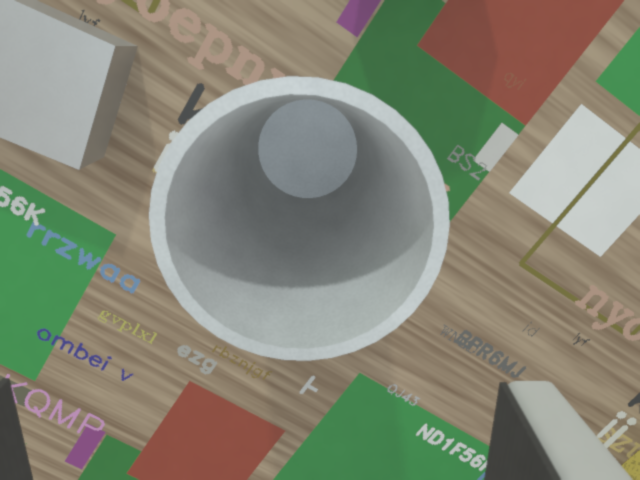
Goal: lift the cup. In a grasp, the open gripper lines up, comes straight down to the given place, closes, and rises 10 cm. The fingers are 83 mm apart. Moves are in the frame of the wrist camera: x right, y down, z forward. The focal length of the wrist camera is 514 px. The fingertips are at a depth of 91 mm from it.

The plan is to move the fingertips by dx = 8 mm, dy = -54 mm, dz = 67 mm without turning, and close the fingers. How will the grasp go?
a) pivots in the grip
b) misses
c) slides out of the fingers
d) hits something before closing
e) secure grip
e

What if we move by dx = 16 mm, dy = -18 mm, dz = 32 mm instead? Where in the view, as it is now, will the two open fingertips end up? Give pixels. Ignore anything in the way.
(168, 308) and (513, 311)
